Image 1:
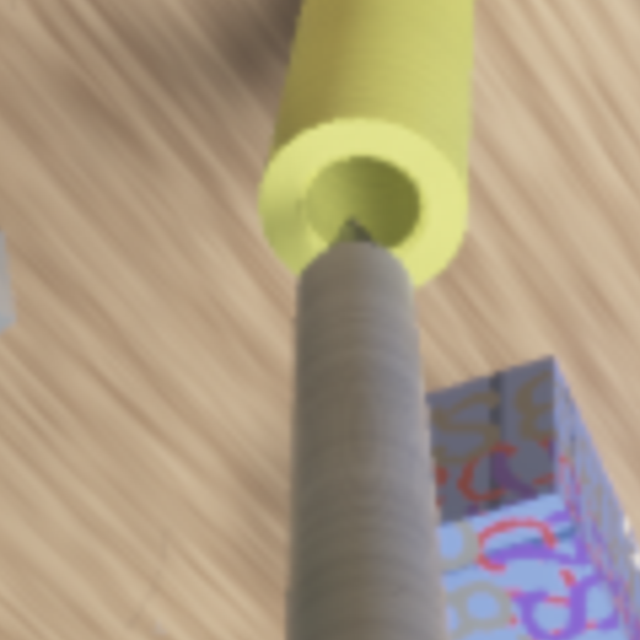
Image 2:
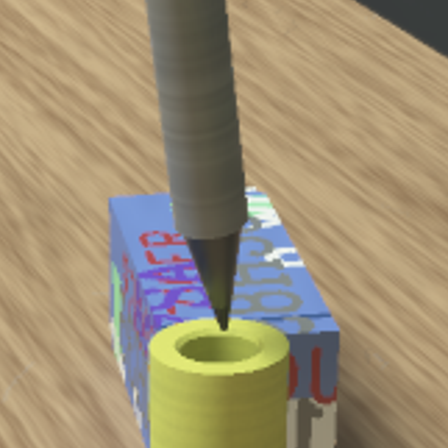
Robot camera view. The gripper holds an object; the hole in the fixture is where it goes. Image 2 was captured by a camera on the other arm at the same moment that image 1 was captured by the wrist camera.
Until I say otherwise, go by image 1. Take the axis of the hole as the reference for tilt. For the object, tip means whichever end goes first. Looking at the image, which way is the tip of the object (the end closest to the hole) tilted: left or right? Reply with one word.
left

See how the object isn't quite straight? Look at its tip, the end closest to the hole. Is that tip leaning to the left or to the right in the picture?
Left

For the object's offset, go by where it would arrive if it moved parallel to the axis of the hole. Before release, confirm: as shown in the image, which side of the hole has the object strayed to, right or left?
Left

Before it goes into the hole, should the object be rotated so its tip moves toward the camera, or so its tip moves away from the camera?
It should be rotated so its tip moves toward the camera.

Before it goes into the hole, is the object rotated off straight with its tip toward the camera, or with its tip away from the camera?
It's rotated with its tip away from the camera.

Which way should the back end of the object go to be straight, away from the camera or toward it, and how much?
Away from the camera, 9 degrees.
